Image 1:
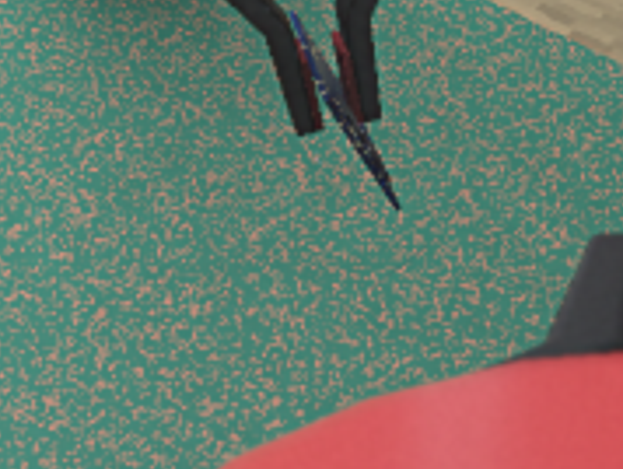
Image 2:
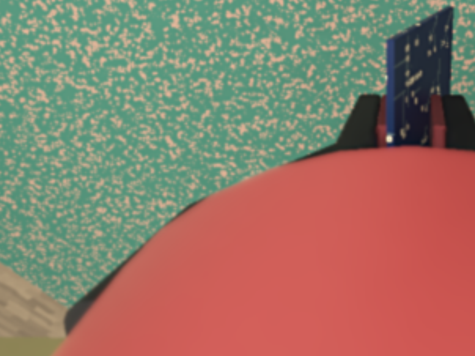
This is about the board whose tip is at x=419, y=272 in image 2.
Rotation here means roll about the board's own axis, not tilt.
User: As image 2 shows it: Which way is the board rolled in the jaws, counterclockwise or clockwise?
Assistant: Clockwise

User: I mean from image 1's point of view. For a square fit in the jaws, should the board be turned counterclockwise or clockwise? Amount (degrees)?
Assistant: Clockwise, 20 deg

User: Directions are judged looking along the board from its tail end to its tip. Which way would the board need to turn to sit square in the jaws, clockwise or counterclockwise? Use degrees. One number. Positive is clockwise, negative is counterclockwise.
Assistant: -20
